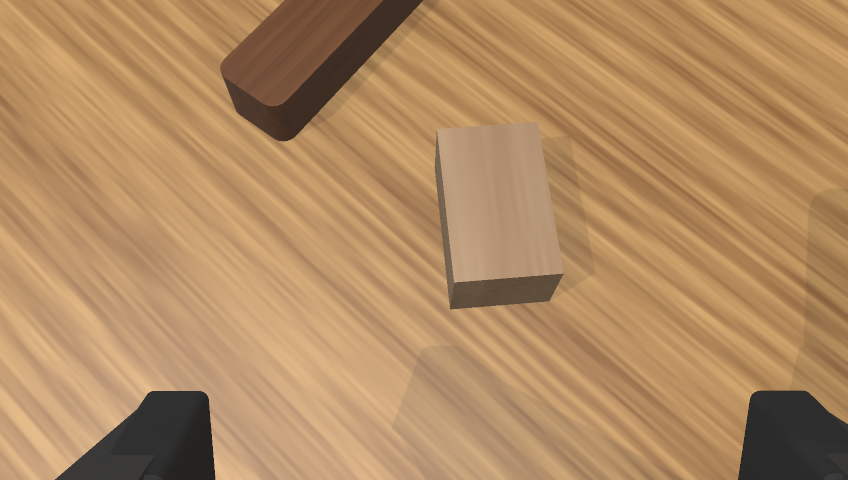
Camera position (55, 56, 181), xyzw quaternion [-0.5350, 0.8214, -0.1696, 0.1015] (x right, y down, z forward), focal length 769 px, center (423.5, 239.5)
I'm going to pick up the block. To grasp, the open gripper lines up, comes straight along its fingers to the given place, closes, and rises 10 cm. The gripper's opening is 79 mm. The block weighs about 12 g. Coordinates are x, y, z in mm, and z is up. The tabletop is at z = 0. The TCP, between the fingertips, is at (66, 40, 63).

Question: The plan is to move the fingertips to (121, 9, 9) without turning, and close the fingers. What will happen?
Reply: It's held firmly, and lifts cleanly.
